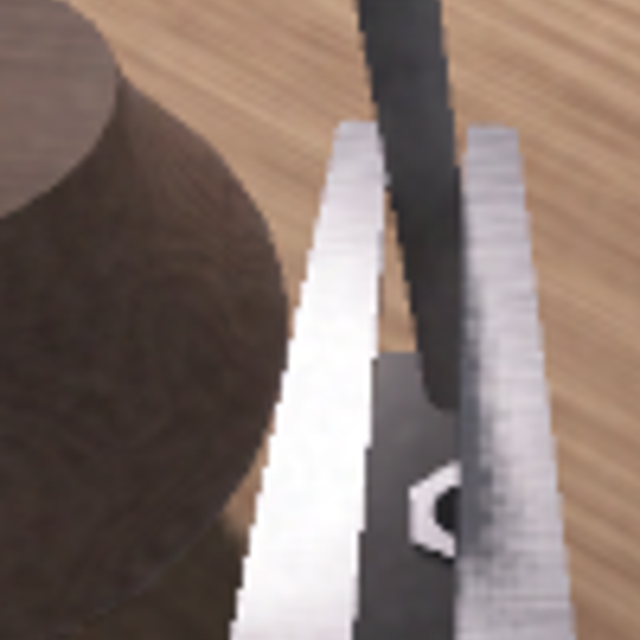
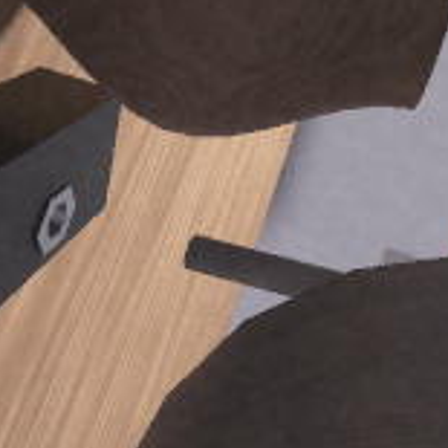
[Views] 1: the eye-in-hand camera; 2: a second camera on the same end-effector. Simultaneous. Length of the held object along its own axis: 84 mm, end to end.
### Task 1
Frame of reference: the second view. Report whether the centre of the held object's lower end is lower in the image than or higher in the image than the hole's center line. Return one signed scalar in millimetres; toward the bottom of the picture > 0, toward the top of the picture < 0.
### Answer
-2.1
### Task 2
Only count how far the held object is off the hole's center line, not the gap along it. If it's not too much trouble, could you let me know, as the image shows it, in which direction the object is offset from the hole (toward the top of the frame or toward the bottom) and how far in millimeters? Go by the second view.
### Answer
Toward the top of the frame, 2.1 mm
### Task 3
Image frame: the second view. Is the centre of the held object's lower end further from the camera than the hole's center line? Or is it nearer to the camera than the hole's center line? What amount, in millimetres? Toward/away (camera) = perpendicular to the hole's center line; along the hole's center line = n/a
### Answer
Nearer, 0.9 mm
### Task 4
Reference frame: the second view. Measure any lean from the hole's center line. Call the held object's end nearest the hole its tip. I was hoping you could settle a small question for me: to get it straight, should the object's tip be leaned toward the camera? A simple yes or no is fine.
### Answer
Yes
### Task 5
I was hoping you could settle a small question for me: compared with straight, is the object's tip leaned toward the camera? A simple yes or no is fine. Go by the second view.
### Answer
No
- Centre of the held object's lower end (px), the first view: [454, 385]
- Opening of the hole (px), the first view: [460, 511]
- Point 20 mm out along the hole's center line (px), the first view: [466, 436]
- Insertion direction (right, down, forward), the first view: [-0.07, 0.76, 0.64]
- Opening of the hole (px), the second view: [57, 220]
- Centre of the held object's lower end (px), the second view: [192, 251]
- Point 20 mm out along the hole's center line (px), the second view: [140, 245]
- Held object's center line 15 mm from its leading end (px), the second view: [253, 267]
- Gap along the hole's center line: 31.9 mm
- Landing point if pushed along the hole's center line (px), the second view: [59, 211]
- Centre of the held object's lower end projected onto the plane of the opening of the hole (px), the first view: [444, 509]
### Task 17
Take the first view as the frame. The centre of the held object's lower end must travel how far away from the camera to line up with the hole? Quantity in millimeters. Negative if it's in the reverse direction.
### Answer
-0.1
